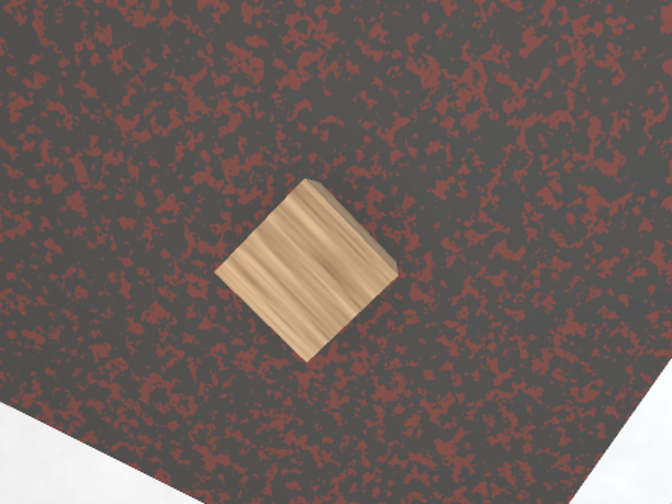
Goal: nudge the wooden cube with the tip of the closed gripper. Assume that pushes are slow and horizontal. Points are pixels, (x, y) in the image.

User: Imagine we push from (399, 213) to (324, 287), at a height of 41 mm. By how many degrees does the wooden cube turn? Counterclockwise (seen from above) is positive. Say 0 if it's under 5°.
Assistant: -26
